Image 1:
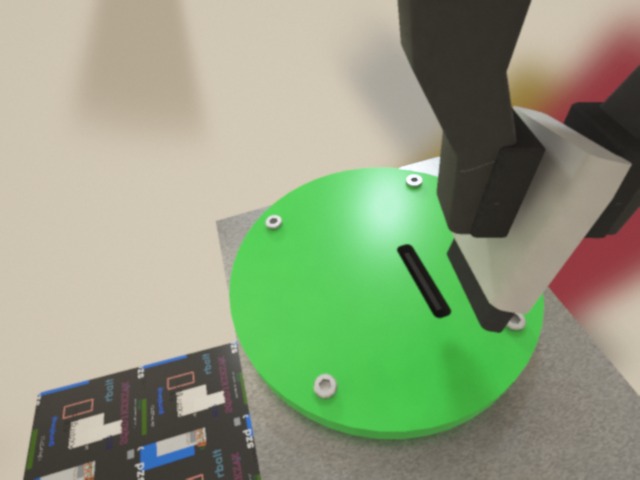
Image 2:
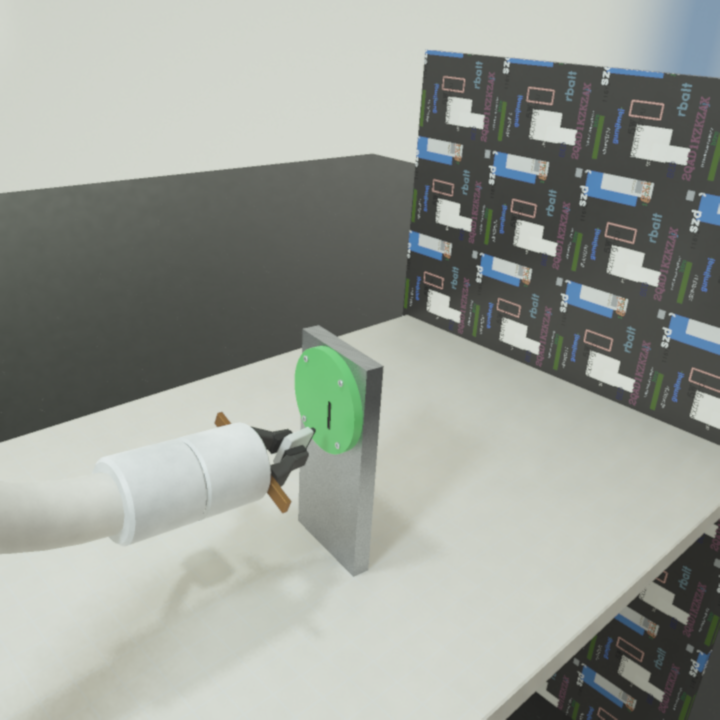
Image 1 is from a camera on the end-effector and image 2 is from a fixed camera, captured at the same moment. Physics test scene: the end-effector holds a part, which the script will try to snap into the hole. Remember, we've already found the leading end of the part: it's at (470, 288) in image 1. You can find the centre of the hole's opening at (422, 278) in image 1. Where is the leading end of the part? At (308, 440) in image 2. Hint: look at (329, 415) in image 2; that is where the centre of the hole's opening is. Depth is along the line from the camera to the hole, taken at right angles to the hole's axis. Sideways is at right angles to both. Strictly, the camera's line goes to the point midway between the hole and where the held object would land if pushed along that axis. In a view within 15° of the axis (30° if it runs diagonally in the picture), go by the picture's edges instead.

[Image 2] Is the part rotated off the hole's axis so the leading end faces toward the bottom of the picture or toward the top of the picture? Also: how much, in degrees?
Up, 4 degrees

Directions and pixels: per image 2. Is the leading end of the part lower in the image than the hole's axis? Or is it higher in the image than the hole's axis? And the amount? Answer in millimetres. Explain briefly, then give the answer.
Leading end at (308, 440), hole at (329, 415)
Gap along the axis ≈ 23.0 mm
Pushed straight in, it lands at (328, 433)
Its miss has a component of 17.2 px toward the bottom of the picture
Scale that way ≈ 1.06 px/mm
Offset = 17.2 / 1.06 = 16.2 mm
So: Lower, 16.2 mm

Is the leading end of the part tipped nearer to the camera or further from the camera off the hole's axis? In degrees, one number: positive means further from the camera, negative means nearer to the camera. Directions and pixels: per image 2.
24

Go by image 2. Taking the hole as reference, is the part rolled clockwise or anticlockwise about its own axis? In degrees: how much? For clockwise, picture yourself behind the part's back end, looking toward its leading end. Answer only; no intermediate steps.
Clockwise, 18 degrees

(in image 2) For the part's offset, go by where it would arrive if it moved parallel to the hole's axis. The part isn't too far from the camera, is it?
Yes, it is.

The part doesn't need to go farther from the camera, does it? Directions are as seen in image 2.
No, it doesn't.
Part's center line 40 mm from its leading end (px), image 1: (559, 137)
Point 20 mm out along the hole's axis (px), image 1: (429, 240)
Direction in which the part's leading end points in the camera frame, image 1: [-0.22, 0.81, 0.55]
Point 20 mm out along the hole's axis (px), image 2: (311, 421)
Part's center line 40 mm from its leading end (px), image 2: (282, 451)
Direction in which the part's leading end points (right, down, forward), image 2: [0.51, -0.17, 0.84]
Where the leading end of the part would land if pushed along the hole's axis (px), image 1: (454, 328)

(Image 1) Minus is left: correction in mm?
-13.4 mm

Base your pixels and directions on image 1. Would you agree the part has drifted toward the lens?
Yes
